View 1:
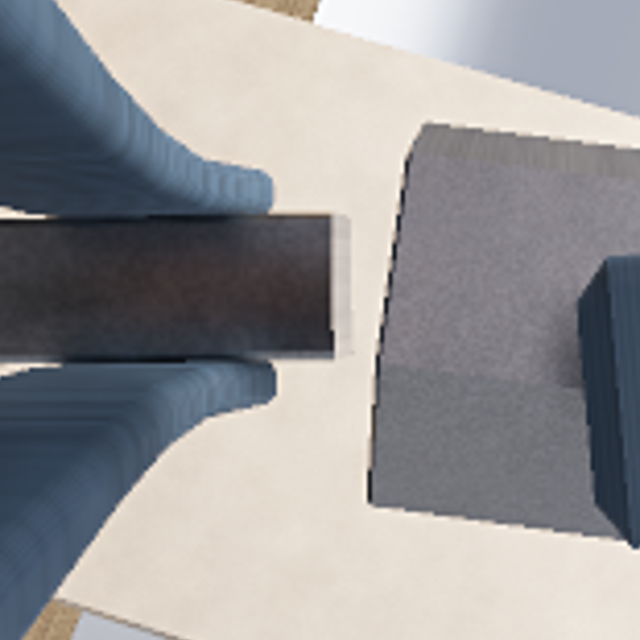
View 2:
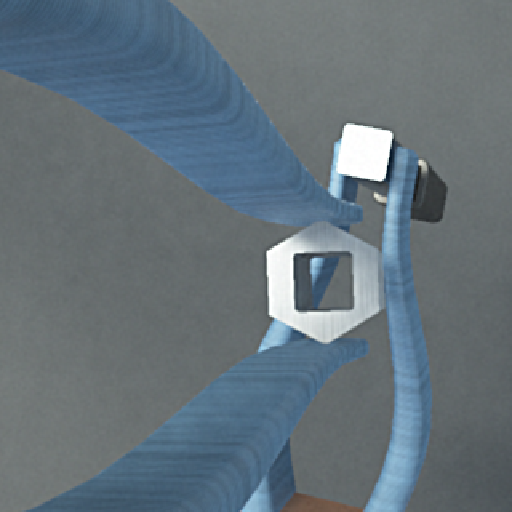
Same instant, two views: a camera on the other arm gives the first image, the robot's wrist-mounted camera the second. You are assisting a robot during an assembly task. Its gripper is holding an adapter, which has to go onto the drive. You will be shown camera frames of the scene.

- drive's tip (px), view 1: [342, 286]
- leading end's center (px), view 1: [394, 307]
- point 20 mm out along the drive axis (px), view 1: [569, 282]
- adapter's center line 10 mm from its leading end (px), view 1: [540, 326]
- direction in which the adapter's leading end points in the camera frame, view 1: [-0.99, -0.13, 0.06]
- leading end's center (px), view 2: [337, 282]
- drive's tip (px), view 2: [364, 152]
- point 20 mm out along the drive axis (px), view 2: [344, 136]
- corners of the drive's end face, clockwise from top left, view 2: [345, 124], [392, 132], [383, 180], [337, 172]
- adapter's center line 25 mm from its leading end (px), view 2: [323, 281]
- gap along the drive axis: 8.2 mm
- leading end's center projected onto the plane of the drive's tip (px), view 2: [345, 282]
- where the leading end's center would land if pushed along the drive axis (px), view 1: [276, 309]
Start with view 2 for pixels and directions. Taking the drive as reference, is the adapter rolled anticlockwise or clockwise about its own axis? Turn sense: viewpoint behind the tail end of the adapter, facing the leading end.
anticlockwise
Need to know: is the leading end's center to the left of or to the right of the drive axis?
left
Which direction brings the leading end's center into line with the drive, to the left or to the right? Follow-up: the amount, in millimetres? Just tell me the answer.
right, 5.3 mm
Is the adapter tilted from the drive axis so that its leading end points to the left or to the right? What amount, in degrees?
left, 9°
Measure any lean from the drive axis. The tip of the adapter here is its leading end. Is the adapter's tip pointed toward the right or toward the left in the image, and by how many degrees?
Toward the left, 9°
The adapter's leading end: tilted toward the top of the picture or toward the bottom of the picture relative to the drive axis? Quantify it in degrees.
down, 1°
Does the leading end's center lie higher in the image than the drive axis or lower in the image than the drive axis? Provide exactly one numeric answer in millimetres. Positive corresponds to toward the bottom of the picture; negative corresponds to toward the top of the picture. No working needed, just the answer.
34.4
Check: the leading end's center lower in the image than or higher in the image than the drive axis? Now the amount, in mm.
lower, 34.4 mm
